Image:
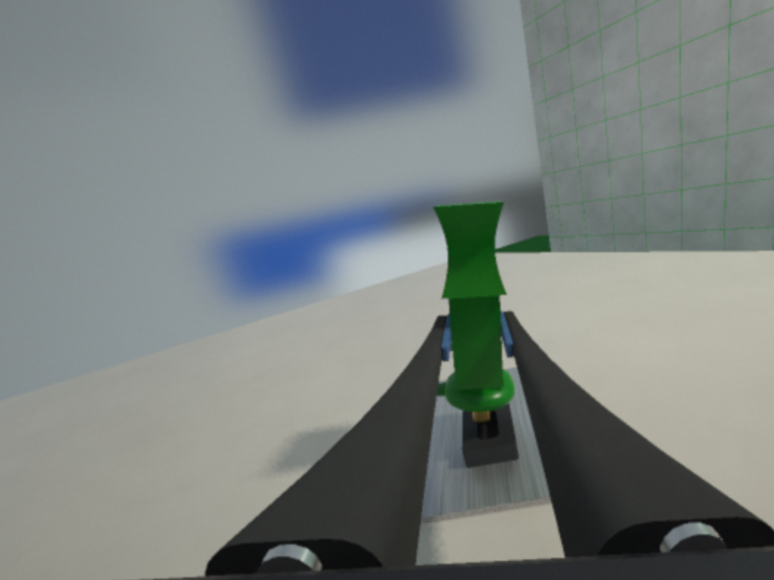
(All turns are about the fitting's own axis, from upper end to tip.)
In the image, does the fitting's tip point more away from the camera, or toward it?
away

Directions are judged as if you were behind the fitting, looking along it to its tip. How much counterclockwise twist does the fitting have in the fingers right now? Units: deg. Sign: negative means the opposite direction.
0

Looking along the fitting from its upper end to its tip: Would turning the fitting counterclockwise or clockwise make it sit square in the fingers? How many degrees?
0 deg
